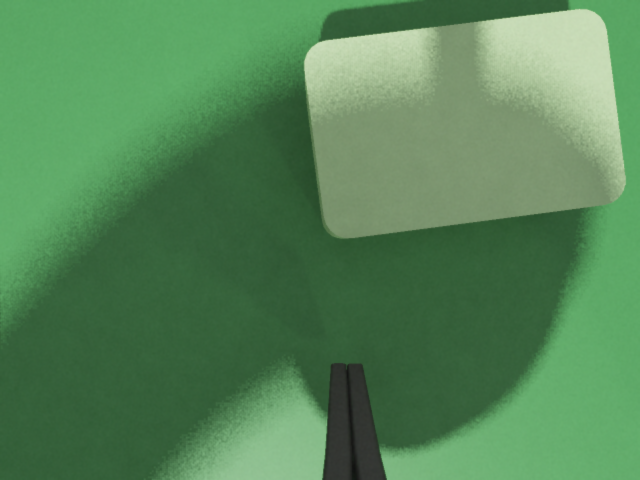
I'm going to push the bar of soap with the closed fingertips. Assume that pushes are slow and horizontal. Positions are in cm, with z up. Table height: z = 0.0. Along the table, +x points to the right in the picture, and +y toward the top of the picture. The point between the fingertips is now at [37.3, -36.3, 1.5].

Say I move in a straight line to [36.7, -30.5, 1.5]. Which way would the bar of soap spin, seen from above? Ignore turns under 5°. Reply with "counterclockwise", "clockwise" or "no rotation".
clockwise

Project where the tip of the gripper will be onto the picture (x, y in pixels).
[324, 186]

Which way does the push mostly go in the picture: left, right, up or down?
up

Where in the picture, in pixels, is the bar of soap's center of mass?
[449, 135]

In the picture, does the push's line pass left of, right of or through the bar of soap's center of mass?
Left of it
